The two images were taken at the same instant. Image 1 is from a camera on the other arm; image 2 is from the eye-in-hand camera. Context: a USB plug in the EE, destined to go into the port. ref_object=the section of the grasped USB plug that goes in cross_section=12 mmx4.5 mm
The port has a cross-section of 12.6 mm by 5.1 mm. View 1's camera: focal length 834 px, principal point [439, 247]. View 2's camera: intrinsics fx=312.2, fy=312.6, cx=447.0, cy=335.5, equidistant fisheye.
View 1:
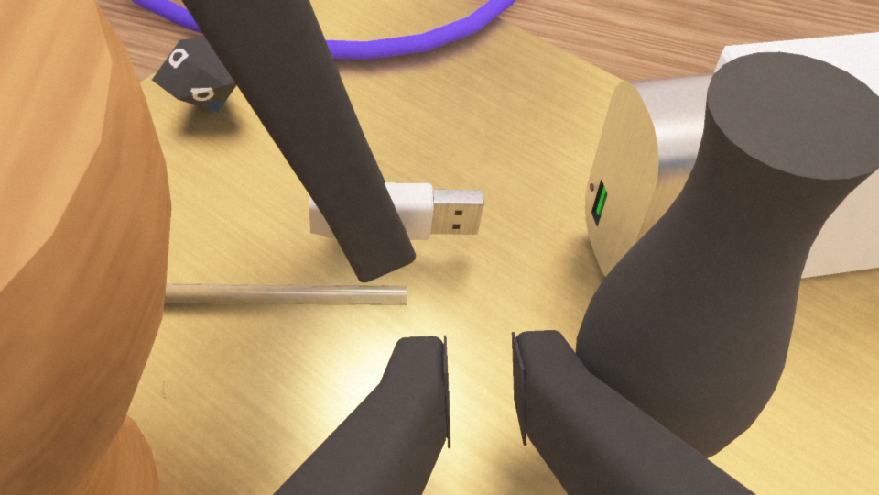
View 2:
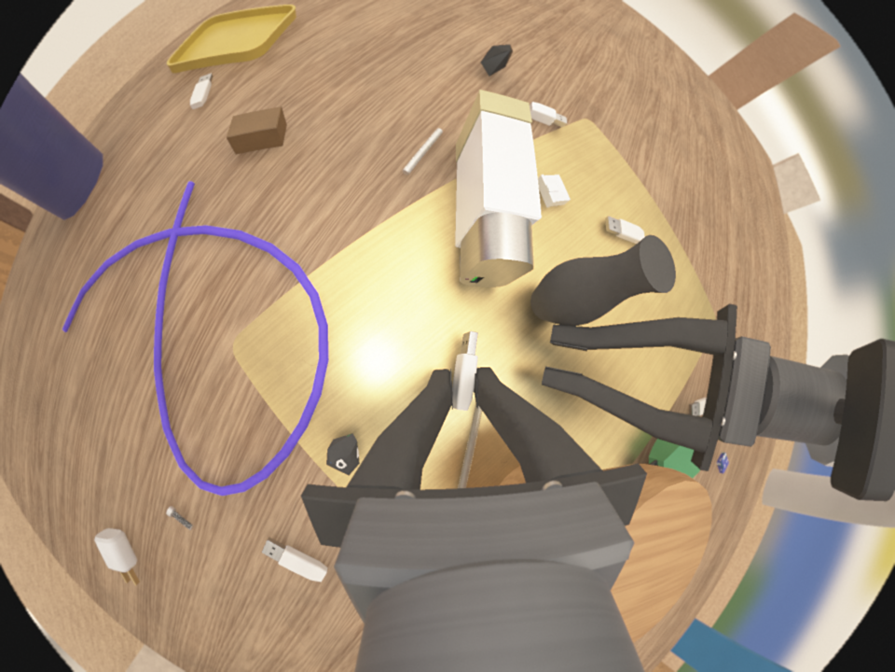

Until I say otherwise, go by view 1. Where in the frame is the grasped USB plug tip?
[480, 212]

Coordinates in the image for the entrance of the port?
[599, 203]

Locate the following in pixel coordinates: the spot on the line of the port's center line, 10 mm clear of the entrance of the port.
[559, 208]

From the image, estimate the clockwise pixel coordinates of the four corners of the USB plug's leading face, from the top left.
[482, 189], [484, 204], [477, 235], [476, 220]

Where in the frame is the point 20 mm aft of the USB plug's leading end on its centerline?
[397, 211]

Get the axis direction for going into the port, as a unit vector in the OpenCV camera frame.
[0.98, -0.12, 0.16]

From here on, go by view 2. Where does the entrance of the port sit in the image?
[476, 279]

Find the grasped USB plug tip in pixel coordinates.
[470, 333]

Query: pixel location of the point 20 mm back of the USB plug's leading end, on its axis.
[465, 370]

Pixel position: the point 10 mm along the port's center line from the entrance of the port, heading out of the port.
[476, 297]

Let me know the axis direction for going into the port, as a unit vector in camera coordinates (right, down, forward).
[0.03, -1.00, 0.09]

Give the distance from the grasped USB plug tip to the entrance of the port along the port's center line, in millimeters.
29.0

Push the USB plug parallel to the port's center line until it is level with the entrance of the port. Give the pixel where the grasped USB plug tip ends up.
[471, 280]

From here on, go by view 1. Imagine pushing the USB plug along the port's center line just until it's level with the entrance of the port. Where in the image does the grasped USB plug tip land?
[595, 199]

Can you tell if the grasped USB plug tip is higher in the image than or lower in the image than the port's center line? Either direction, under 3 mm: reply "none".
none

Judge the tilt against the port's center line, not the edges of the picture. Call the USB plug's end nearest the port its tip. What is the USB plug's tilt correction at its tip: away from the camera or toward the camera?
The tip needs 3° away from the camera.

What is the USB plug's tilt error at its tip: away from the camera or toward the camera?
The tip is off by 3° toward the camera.

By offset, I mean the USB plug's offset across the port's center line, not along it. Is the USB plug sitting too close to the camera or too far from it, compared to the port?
Too far

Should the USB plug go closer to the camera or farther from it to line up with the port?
Closer

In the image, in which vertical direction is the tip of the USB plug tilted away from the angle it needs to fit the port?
Down

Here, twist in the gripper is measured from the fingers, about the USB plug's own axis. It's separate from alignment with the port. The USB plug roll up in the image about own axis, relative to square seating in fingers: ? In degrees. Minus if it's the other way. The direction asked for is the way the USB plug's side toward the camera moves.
-17

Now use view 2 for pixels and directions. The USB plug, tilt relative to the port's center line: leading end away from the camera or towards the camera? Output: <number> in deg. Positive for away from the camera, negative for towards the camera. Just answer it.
+4

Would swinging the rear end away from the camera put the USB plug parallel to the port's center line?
yes
